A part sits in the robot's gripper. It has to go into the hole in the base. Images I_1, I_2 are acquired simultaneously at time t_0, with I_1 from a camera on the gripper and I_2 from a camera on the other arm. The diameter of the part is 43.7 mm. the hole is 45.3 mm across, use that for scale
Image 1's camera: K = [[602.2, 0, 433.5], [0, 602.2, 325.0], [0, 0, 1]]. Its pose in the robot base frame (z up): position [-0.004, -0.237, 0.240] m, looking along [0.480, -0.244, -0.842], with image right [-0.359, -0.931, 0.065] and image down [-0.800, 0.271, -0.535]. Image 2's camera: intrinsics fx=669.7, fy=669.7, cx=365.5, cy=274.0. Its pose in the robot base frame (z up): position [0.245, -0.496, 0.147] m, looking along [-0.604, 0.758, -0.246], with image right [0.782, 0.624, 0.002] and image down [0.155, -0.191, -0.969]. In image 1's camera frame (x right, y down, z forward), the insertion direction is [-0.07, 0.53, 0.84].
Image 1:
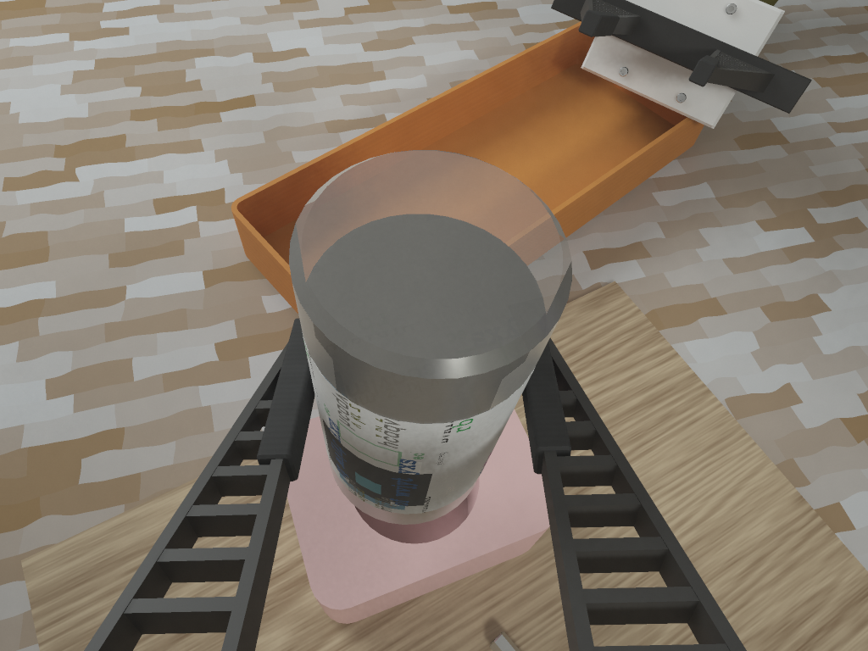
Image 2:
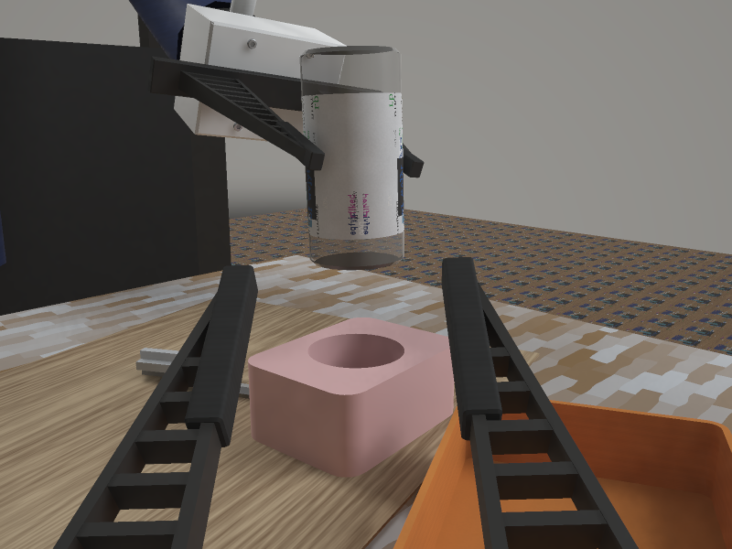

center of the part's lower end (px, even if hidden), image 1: [406, 446]
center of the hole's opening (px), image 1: [414, 475]
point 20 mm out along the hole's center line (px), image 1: [416, 455]
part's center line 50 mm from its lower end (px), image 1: [417, 368]
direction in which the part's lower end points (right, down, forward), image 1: [-0.08, 0.51, 0.86]
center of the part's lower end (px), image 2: [357, 260]
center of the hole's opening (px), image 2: [356, 349]
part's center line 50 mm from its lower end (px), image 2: [353, 150]
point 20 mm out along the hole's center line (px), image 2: [356, 308]
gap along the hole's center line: 41.3 mm
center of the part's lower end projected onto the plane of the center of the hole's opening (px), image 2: [357, 344]
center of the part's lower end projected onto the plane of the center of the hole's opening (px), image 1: [403, 491]

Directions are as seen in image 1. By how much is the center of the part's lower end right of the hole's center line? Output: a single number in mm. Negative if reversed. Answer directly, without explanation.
-3.4

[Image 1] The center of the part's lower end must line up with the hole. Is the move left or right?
right

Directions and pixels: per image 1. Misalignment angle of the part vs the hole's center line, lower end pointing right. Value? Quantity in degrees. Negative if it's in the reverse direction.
-1

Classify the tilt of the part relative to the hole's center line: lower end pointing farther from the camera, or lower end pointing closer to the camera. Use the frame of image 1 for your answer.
farther

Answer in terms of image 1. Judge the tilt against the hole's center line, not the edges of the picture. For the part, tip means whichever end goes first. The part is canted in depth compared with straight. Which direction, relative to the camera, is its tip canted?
Away from the camera

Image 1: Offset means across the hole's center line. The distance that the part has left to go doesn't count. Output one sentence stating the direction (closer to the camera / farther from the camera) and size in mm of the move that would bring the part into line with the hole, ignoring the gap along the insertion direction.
Move it 5.6 mm farther from the camera.

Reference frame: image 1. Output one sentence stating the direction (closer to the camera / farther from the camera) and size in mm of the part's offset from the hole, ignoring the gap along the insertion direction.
The part is 5.6 mm closer to the camera.
